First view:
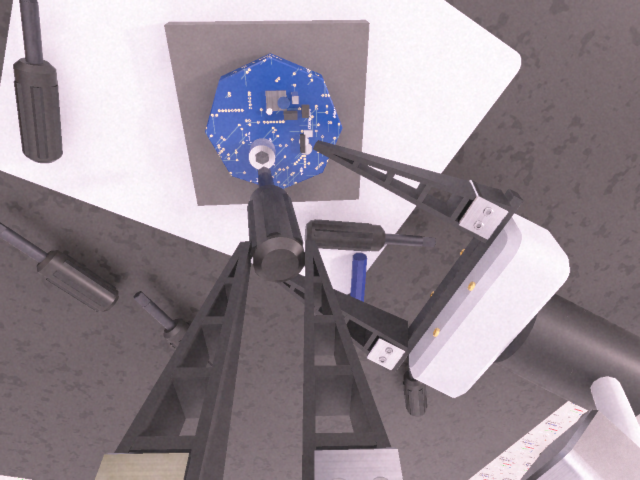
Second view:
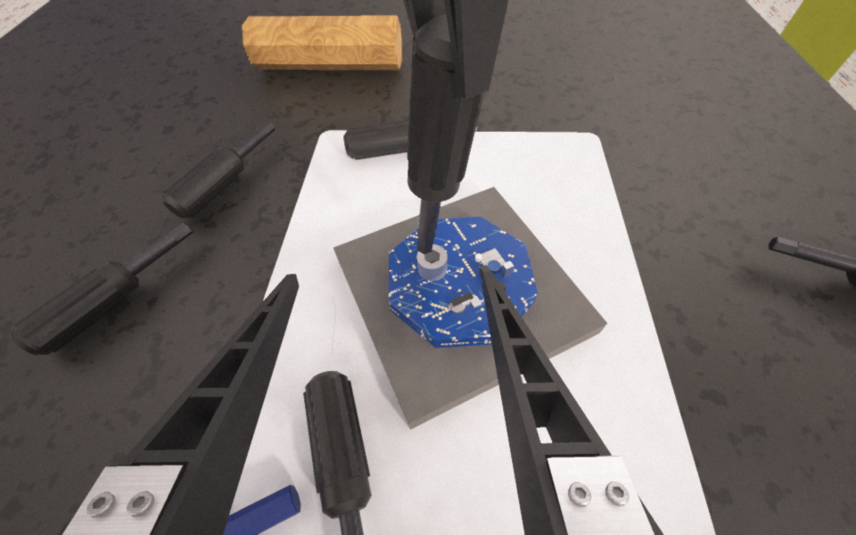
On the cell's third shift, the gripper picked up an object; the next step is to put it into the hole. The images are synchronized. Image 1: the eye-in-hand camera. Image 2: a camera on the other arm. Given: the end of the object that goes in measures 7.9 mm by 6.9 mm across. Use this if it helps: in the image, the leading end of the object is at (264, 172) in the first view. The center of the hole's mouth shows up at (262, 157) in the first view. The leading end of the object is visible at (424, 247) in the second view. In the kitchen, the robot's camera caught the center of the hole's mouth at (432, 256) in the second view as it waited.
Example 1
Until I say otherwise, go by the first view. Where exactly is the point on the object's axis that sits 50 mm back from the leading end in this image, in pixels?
(271, 211)
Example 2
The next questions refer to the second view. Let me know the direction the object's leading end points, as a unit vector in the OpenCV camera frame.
[-0.09, 0.52, 0.85]
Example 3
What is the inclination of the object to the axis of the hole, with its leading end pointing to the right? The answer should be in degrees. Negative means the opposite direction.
-6.8
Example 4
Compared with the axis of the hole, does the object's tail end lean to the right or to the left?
right
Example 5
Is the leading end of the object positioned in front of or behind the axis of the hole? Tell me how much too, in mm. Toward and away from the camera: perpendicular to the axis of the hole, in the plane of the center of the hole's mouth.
in front, 3 mm
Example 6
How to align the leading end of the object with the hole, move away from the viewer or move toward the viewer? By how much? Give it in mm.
away, 3 mm
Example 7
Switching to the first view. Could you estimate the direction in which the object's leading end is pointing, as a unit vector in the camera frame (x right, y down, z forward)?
[-0.17, -0.48, 0.86]
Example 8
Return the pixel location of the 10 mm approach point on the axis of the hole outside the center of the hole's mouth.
(261, 165)
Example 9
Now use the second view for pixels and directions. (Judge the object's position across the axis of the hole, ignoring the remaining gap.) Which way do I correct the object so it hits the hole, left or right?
right
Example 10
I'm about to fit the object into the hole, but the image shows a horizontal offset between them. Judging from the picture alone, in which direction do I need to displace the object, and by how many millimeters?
Right, 3 mm.
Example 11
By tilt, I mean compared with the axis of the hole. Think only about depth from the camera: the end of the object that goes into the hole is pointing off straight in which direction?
Away from the camera
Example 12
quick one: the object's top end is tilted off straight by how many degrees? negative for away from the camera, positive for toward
+2.8°
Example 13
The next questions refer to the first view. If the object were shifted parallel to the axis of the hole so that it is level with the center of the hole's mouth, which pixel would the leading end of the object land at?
(264, 164)
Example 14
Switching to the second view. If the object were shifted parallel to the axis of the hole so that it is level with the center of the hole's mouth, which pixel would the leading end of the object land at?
(425, 261)
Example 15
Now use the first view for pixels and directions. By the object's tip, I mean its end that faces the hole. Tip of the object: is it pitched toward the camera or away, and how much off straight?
Away, 5.8°
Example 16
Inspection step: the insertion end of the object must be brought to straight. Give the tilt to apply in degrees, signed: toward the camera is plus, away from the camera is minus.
5.8°
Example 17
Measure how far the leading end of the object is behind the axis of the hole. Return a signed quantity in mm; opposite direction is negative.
4
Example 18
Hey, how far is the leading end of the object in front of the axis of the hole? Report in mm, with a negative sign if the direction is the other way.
-4
